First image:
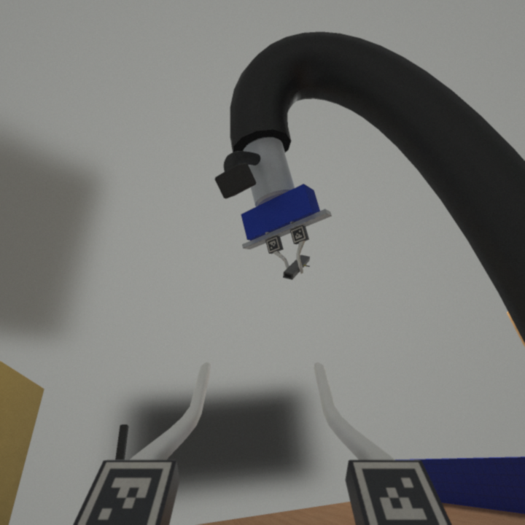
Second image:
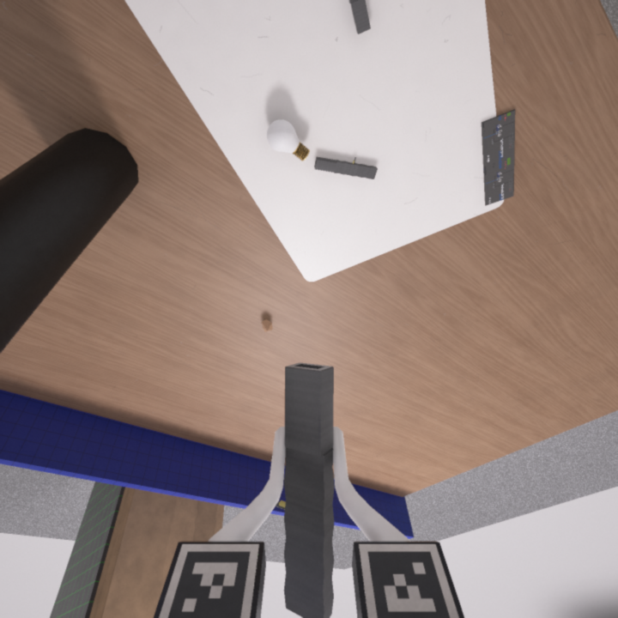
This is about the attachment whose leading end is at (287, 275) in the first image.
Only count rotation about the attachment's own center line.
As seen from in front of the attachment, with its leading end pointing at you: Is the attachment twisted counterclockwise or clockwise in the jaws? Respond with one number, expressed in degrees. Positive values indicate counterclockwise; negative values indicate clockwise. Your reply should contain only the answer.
-32
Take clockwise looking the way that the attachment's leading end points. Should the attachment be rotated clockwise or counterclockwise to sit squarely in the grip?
clockwise
